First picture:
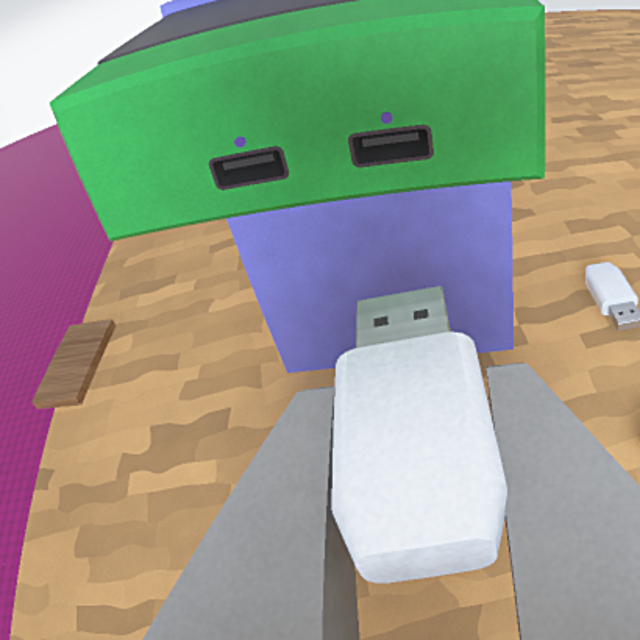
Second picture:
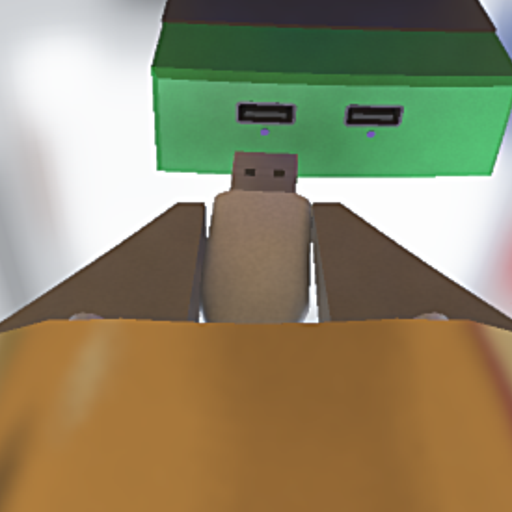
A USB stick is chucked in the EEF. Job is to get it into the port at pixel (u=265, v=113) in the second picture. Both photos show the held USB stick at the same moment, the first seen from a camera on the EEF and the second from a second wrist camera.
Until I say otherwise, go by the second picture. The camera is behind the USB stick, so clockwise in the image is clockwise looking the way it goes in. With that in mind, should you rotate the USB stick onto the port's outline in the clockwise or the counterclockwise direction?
Rotate it in the clockwise direction.

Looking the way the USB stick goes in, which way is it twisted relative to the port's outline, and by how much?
Counterclockwise, 2°

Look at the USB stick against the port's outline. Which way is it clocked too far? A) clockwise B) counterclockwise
B

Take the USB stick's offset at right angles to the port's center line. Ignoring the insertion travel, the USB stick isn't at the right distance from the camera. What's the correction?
Move it farther from the camera.

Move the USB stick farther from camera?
Yes

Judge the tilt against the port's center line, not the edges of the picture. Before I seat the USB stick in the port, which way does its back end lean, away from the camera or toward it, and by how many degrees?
Away from the camera, by 3 degrees.

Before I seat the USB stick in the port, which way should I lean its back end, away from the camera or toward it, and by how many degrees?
Toward the camera, by 3 degrees.

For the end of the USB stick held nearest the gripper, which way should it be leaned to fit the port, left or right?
right

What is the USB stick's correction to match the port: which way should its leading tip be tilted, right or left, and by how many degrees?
Left, 3 degrees
